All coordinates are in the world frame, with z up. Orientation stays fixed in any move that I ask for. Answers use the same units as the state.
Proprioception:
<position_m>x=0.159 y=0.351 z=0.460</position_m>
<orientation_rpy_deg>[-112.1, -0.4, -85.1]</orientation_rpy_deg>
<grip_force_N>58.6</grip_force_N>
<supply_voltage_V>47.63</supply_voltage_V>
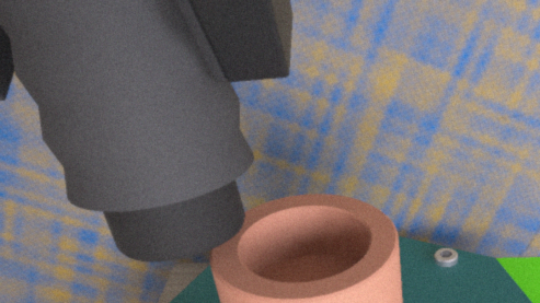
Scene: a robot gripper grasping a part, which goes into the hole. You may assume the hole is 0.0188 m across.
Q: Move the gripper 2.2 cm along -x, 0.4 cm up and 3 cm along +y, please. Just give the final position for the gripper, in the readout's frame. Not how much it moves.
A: x=0.137 y=0.381 z=0.464
